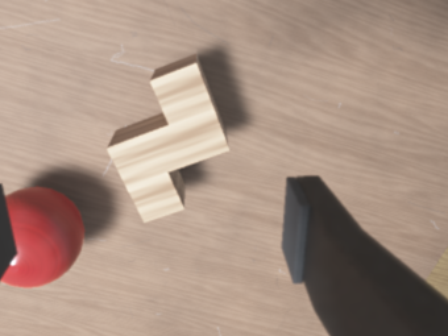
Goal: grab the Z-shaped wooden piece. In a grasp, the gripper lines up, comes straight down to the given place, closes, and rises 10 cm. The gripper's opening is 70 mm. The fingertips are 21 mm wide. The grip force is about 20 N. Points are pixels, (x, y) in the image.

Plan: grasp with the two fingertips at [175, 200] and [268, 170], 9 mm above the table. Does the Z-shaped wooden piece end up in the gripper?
No
